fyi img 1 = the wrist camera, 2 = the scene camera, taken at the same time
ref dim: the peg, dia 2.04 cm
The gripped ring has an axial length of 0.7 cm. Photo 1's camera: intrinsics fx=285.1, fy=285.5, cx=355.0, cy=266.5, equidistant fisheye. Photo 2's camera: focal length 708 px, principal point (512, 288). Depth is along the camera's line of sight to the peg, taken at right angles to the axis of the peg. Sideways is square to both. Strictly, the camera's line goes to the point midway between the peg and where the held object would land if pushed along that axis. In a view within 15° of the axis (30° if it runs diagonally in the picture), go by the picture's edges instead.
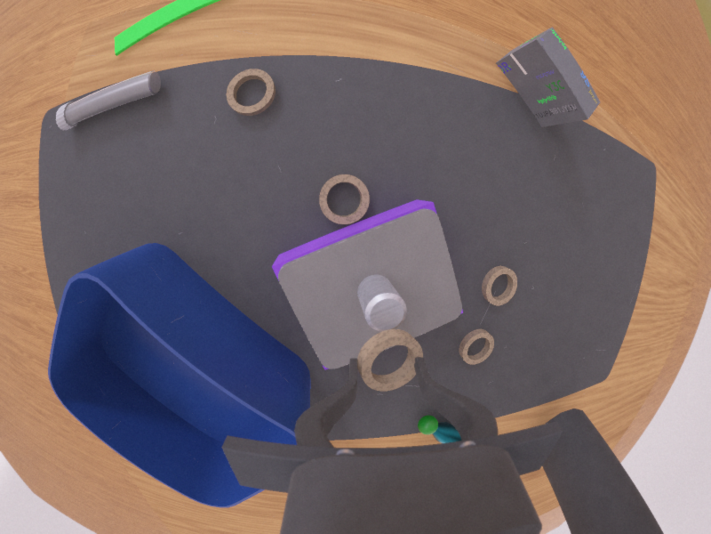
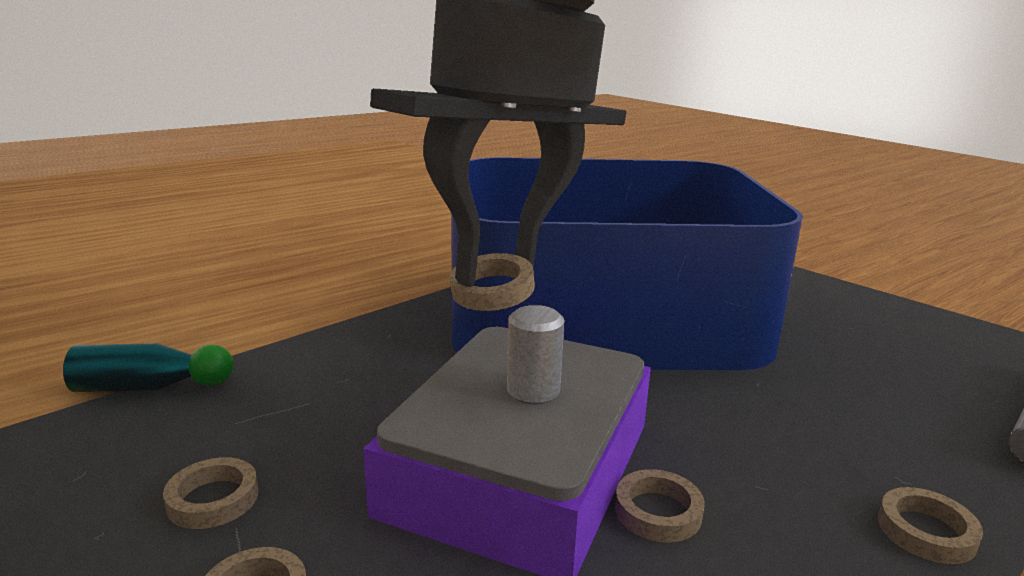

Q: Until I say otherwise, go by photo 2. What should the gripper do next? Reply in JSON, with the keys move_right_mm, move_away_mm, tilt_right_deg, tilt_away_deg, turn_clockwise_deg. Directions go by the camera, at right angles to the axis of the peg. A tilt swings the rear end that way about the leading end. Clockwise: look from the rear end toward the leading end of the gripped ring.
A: {"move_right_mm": 16.4, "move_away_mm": -14.6, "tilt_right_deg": 7, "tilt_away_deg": 7, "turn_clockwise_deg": 0}
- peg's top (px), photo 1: (387, 314)
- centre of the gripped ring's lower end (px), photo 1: (387, 357)
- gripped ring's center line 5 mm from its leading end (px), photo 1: (391, 362)
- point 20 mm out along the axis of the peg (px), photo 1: (397, 335)
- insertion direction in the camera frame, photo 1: [-0.12, -0.27, 0.96]
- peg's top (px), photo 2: (536, 314)
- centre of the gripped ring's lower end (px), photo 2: (493, 289)
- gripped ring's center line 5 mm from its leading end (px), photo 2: (491, 278)
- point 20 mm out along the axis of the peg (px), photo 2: (538, 262)
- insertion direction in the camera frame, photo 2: [-0.02, 0.92, 0.38]
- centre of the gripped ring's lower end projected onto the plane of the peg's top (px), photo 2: (493, 297)
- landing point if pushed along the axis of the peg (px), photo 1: (386, 353)
